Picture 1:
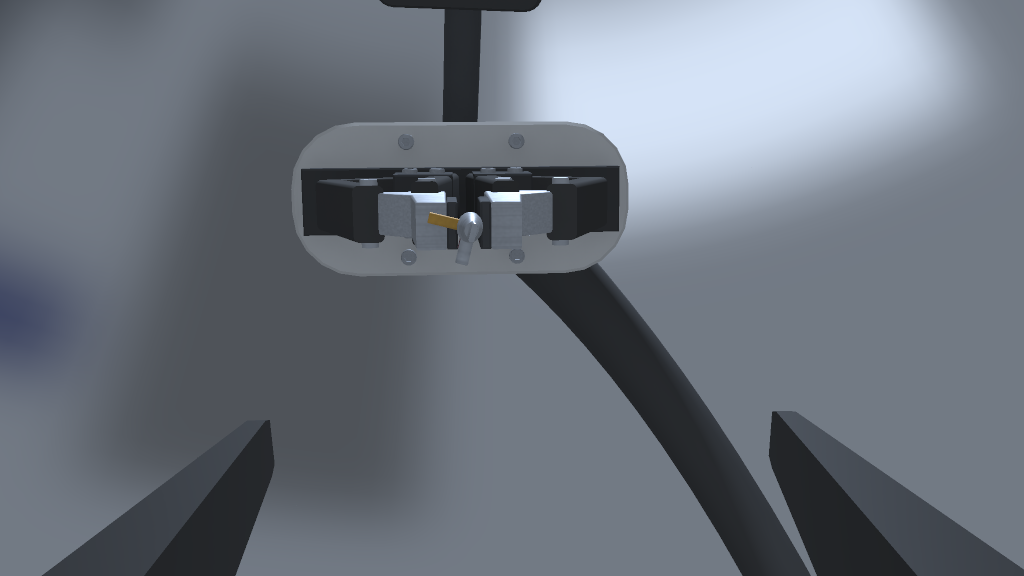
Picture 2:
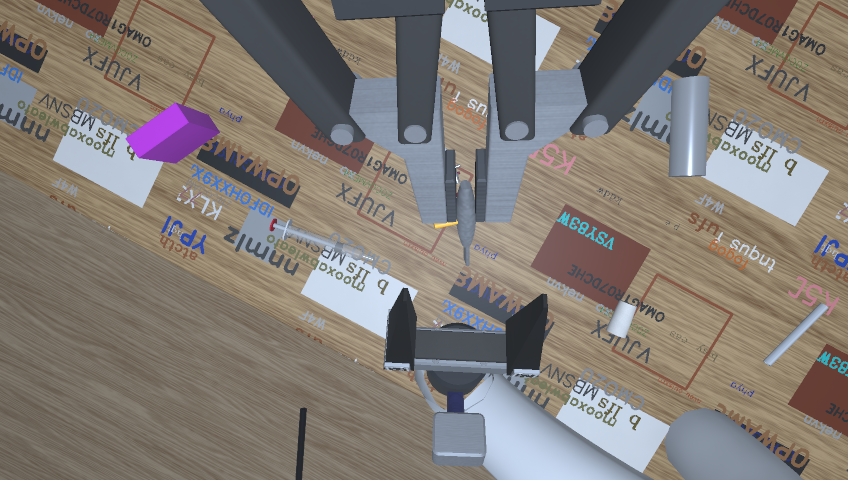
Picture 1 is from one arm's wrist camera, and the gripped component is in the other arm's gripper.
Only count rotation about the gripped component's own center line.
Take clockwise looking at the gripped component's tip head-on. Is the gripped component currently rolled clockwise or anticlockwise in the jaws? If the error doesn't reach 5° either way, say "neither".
clockwise
